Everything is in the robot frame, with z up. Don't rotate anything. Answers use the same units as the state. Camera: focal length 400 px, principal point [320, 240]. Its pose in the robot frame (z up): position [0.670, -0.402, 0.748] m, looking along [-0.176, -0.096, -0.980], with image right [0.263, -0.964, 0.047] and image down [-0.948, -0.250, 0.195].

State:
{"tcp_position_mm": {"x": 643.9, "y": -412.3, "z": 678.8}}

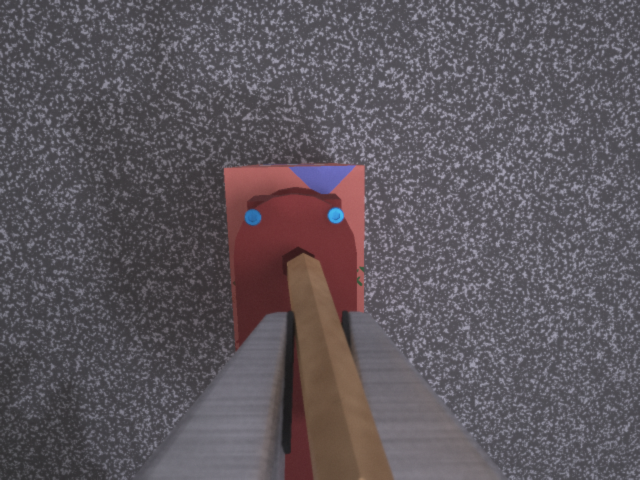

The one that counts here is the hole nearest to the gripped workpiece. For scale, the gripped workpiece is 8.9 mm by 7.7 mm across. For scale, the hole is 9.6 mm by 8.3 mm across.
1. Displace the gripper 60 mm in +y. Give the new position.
{"x": 643.9, "y": -352.3, "z": 678.8}

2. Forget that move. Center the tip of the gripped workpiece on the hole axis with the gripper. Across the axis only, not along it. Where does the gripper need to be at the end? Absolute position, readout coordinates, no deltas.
{"x": 643.1, "y": -411.3, "z": 678.8}
